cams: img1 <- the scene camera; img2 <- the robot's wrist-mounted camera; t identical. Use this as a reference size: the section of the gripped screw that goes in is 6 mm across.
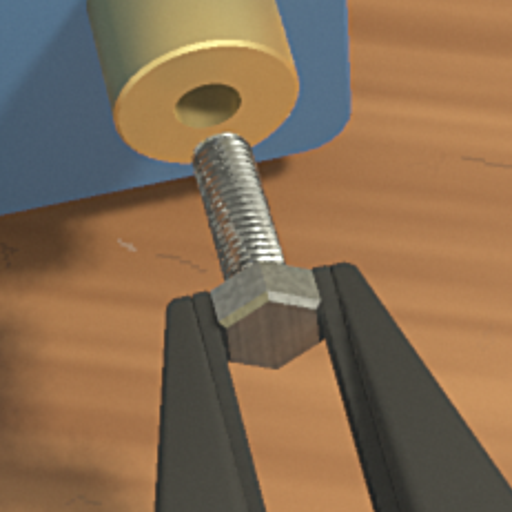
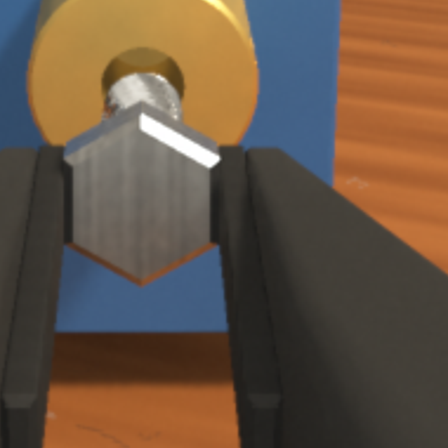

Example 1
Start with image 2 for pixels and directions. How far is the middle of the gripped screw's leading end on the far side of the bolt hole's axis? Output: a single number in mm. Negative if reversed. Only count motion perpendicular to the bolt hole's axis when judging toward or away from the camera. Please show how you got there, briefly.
Image 2: tip at [142, 109], bolt hole at [142, 86]
Image 1: tip at [221, 153], bolt hole at [207, 105]
Let g be the gap along the axis, d the offset away from image 2's camera, and s the offset to the right in image 2
s ≈ 0.0 mm
In image 2 it looks 1.7 mm out along the axis: 0.36 g + 0.93 d = 1.7
In image 1 it looks 4.7 mm out along the axis: 0.79 g + 0.61 d + 0.06 s = 4.7
Solving: g = 6.5 mm, d = -0.7 mm
Answer: -0.7
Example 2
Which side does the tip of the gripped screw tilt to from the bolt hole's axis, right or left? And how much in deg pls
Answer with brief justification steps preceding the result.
Tip at [142, 109]
20 mm back along its center line: [141, 186]
If it were straight, that would be at [142, 228]
The difference has a component of 0.9 px left
At about 16.04 px/mm, that's 0.9 / 16.04 = 0.1 mm
Its back end leans asin(0.1 / 20) = 0° that way
Answer: 0 deg
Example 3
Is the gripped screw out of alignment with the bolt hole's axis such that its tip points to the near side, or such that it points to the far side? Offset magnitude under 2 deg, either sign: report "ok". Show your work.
If it were straight, the gripped screw would be seen about 22° from end-on
It's seen about 14° from end-on
Its back end leans 22 - 14 = 8° to the near side, so its tip points to the far side
Answer: Far side
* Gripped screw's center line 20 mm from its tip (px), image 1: [264, 304]
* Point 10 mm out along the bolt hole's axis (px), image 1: [229, 186]
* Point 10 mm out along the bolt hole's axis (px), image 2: [142, 136]
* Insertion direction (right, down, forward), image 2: [0.00, -0.32, 0.95]
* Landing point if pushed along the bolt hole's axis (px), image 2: [142, 79]
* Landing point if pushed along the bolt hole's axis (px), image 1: [207, 101]
